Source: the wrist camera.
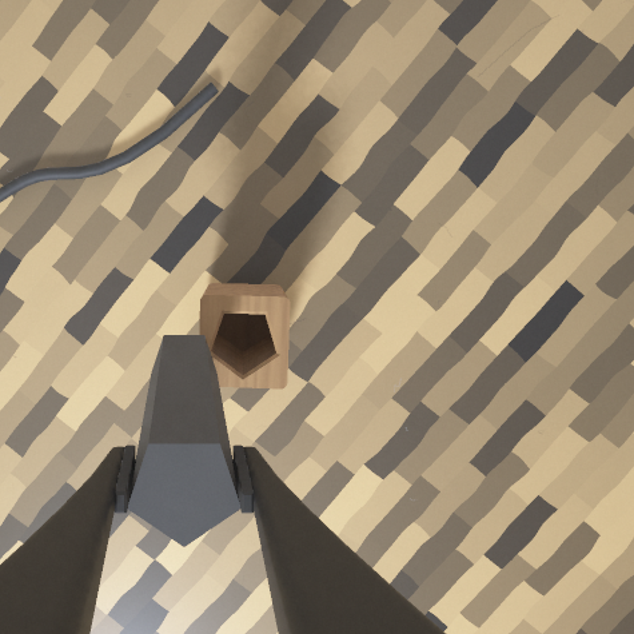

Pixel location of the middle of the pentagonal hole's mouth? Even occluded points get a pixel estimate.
[243, 342]
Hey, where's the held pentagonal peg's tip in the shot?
[184, 362]
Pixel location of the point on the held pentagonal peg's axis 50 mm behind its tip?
[184, 408]
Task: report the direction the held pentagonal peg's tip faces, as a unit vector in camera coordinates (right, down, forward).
[0.00, -0.15, 0.99]
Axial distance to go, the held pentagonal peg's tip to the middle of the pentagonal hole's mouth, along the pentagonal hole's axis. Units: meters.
Can't tell exactly when looking along the axis: about 0.000 to 0.013 m. A side view would settle it.
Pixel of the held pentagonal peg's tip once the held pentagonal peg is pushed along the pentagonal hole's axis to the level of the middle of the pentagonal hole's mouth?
[185, 359]
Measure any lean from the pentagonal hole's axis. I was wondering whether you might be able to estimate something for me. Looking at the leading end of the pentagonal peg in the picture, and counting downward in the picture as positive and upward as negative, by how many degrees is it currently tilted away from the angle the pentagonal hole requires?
-3°
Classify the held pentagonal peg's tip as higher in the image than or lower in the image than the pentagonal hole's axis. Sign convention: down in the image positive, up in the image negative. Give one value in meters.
0.006
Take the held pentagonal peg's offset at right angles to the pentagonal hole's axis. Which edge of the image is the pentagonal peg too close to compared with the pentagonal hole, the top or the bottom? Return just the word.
bottom
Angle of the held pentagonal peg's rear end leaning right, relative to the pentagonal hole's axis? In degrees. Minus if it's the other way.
5
